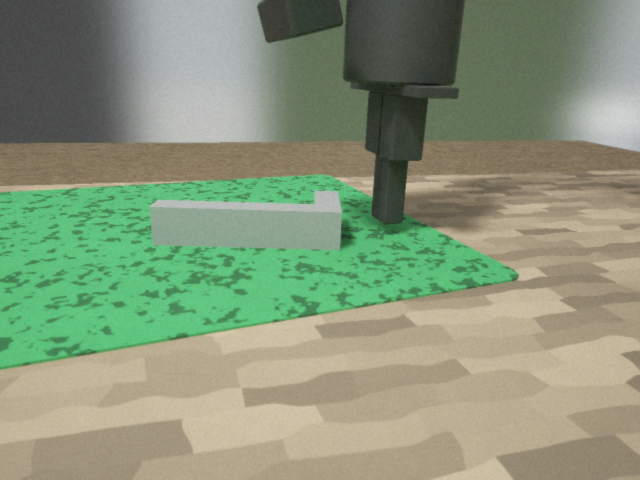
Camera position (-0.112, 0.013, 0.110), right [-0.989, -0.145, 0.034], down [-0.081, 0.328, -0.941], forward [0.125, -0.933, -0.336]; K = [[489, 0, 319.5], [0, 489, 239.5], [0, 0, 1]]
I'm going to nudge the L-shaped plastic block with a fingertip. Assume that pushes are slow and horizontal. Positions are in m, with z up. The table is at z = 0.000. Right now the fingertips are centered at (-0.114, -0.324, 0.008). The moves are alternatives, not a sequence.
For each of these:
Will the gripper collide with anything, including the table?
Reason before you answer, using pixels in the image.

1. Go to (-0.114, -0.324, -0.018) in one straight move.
Path of the gripper's tip: (386, 219) to (383, 254)
Height above the table: 0.008 m to -0.018 m
After 0.009 m, a finger hits the table at (376, 231).
Answer: Yes

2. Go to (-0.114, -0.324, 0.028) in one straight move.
Path of the gripper's tip: (386, 219) to (388, 192)
Height above the table: 0.008 m to 0.028 m
Nothing is in the way.
Answer: No

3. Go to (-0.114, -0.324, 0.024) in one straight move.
Path of the gripper's tip: (386, 219) to (388, 198)
Height above the table: 0.008 m to 0.024 m
Nothing is in the way.
Answer: No

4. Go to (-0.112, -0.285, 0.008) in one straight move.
Path of the gripper's tip: (386, 219) to (383, 237)
Height above the table: 0.008 m to 0.008 m
Nothing is in the way.
Answer: No
